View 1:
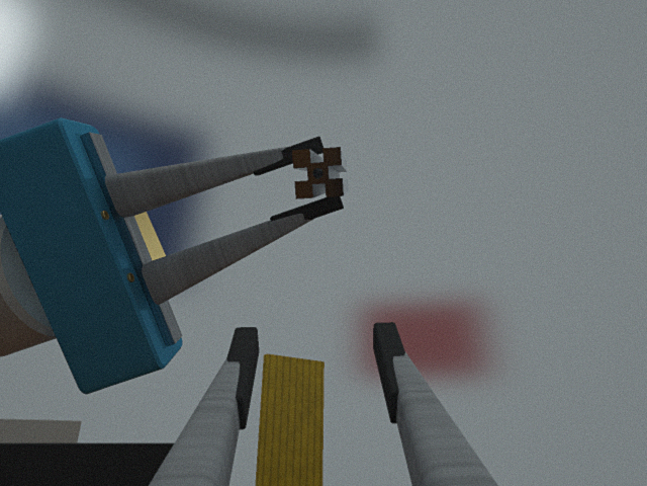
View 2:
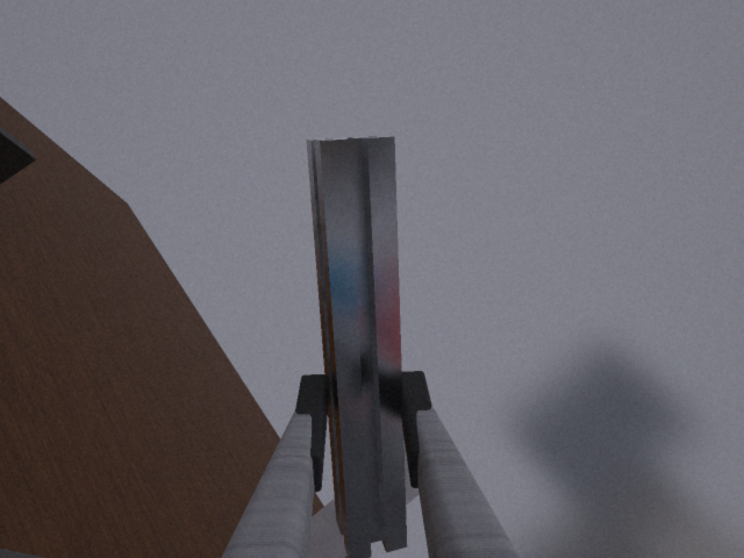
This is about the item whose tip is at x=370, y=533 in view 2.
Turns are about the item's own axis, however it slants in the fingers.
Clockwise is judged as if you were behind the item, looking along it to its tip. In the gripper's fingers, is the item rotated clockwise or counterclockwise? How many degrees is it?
15.0° counterclockwise

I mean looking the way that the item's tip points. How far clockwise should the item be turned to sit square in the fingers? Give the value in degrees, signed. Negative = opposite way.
+15.0
